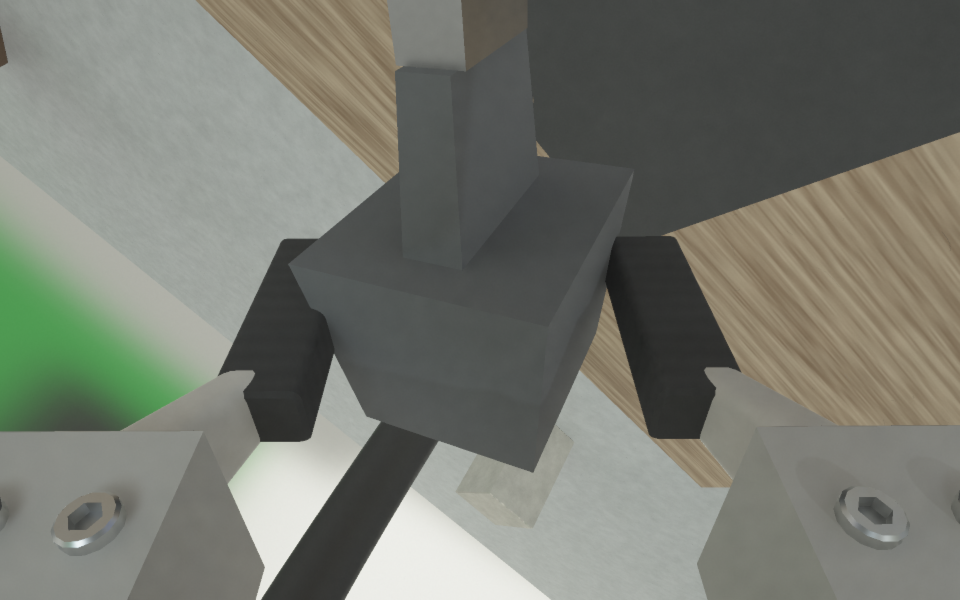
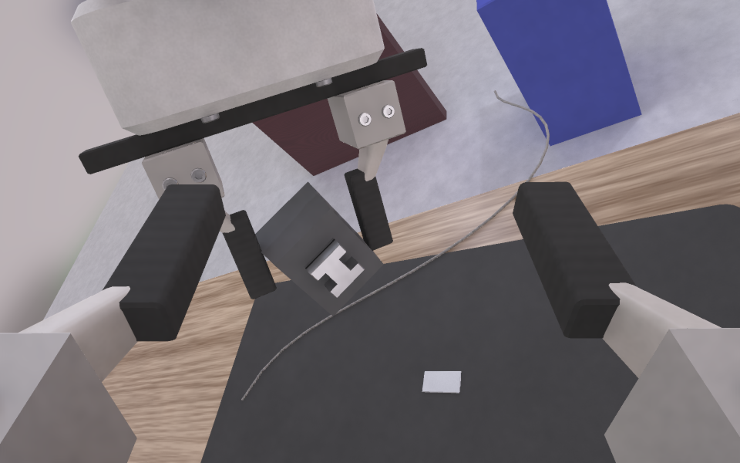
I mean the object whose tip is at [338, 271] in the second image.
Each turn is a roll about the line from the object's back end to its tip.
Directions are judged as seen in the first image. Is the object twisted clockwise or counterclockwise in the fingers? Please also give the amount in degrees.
25° clockwise
